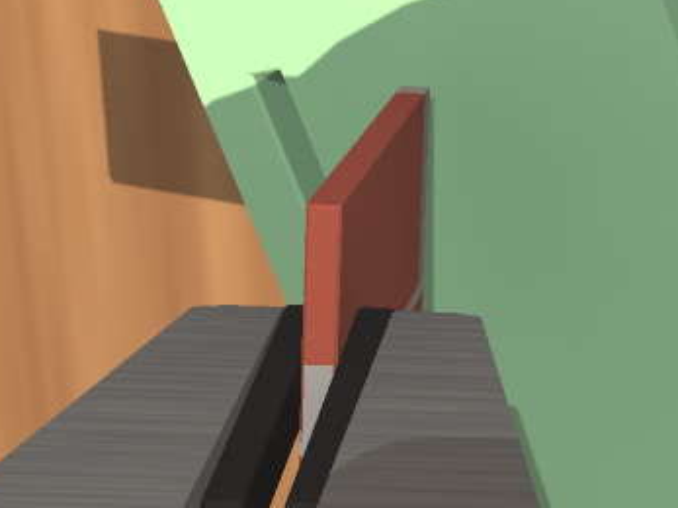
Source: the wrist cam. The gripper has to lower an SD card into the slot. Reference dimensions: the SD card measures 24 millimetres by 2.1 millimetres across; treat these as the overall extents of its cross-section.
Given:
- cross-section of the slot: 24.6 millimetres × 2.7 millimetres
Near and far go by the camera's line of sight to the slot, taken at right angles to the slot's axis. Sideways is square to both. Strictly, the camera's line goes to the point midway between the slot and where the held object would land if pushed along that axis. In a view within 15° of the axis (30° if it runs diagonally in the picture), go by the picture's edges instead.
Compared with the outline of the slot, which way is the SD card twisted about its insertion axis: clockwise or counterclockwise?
It's twisted clockwise.

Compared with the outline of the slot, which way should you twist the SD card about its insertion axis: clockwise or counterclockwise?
Twist it counterclockwise.

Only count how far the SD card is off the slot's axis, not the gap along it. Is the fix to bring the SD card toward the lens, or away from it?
Away from the lens, 9 mm.

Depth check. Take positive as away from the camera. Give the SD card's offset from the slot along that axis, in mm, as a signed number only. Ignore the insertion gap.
-9

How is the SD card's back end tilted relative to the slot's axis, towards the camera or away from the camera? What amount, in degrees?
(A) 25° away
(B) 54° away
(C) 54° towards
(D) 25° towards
D

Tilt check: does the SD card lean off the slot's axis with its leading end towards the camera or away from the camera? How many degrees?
25° away
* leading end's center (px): [410, 245]
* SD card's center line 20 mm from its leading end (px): [357, 336]
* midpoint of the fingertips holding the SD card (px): [342, 334]
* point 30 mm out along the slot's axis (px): [78, 442]
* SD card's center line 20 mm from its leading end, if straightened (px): [259, 401]
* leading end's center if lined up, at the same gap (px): [284, 250]
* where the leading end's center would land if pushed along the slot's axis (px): [445, 209]
